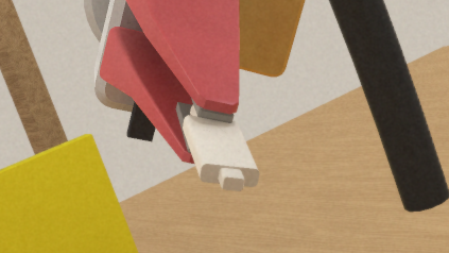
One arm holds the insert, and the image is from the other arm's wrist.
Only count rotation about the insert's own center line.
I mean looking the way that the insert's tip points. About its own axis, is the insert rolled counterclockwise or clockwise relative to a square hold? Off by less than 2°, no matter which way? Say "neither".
Clockwise
